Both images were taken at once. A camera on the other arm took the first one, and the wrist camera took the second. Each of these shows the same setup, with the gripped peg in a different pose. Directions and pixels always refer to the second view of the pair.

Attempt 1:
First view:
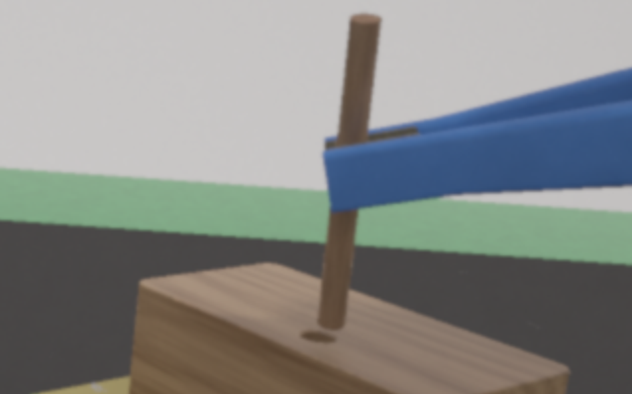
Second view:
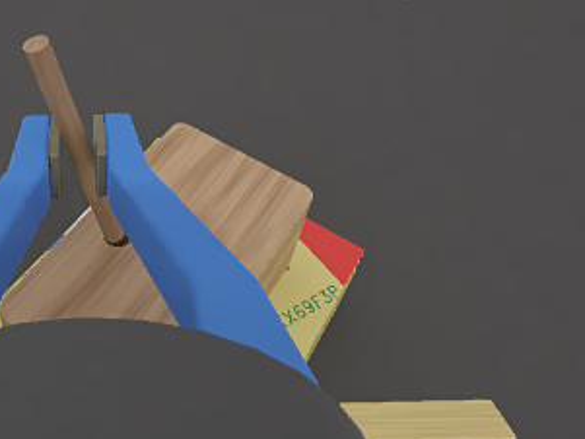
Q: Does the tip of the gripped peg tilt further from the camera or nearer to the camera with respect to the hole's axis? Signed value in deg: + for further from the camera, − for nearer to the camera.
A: -1

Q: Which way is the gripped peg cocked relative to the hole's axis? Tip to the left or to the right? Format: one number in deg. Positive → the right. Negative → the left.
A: +15

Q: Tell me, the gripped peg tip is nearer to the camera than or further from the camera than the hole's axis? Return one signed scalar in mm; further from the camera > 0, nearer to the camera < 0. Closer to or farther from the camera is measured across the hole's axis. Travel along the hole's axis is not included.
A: -2

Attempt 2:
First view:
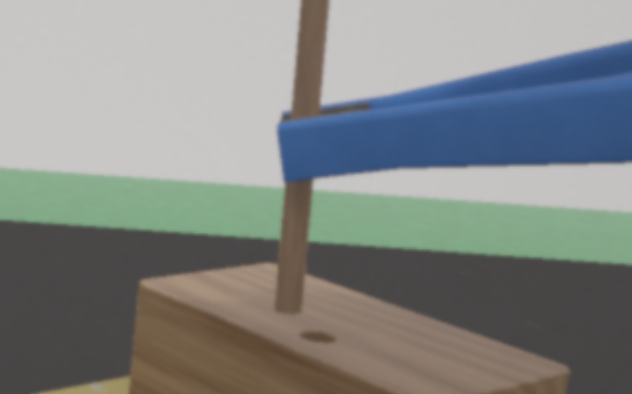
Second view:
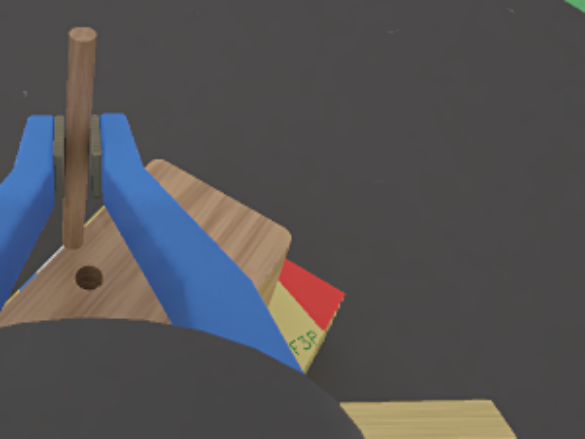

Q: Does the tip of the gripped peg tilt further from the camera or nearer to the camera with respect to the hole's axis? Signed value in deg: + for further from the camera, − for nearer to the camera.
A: -3

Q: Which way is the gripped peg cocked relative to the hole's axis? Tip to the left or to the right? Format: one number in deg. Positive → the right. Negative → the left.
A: -2

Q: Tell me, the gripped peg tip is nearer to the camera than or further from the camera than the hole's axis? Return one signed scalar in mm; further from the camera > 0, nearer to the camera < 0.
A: +7

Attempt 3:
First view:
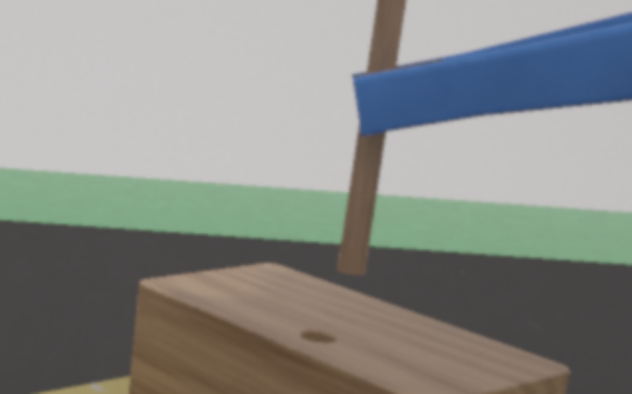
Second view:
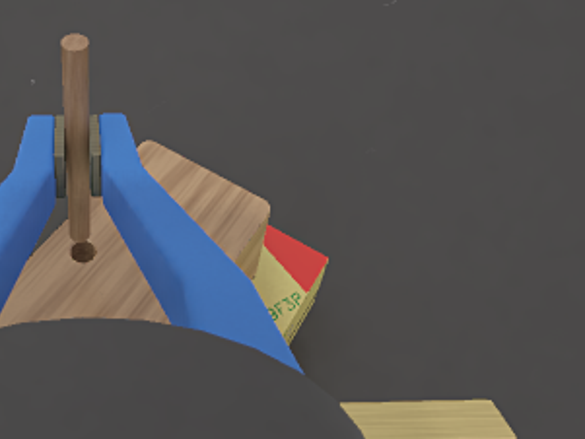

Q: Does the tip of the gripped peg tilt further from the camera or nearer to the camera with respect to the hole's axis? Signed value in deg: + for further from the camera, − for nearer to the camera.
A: 0

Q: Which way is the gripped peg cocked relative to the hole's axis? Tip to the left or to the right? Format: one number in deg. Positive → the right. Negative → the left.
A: -2

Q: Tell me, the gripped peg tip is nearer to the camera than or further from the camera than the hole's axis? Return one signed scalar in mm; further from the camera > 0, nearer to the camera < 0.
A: -5

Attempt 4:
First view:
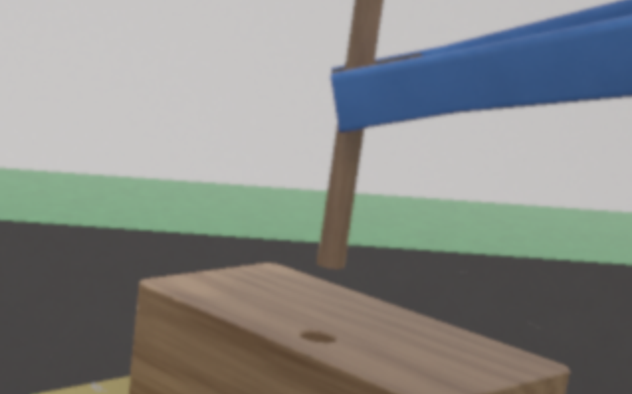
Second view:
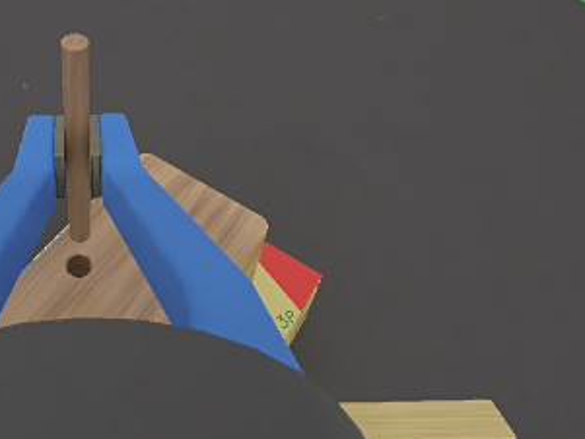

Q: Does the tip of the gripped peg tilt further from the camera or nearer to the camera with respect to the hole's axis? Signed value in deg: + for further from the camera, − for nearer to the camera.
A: 0

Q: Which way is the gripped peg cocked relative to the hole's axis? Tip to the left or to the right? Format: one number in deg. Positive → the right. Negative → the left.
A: 0

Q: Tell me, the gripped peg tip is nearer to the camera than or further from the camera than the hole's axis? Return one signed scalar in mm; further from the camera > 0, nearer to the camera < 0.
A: 0
